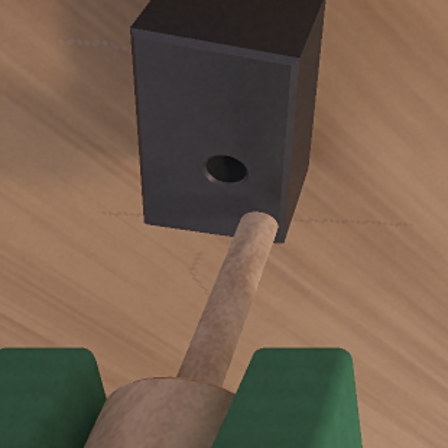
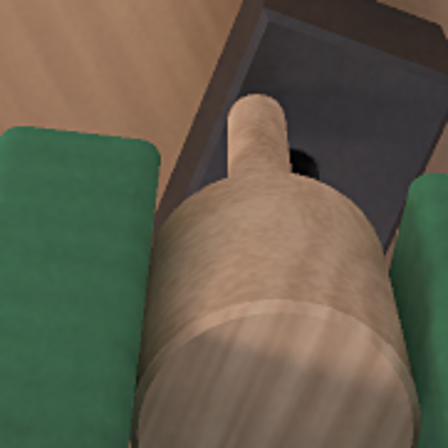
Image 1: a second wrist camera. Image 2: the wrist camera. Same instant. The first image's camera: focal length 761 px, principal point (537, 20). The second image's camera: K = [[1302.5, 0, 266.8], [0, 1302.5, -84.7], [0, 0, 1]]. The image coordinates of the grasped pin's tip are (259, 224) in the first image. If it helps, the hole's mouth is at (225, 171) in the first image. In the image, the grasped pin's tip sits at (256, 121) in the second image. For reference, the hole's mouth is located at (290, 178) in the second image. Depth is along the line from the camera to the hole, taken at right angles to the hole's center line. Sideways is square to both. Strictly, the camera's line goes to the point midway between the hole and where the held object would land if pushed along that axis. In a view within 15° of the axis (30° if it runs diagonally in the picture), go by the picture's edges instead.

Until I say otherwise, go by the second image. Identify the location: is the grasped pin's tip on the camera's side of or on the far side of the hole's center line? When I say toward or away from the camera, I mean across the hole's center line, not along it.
camera's side
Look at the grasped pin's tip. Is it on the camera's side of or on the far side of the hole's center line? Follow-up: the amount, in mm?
7.4 mm to the camera's side
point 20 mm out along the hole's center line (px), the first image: (166, 301)
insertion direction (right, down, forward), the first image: [-0.01, -0.57, 0.82]
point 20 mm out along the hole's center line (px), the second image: (301, 297)
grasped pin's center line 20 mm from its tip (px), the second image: (263, 234)
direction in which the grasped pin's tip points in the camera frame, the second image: [-0.03, -0.26, 0.97]
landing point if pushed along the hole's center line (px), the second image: (255, 105)
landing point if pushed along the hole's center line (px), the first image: (266, 205)
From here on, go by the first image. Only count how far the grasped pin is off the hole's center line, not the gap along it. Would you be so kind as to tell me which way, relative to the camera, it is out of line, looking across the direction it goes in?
Away from the camera
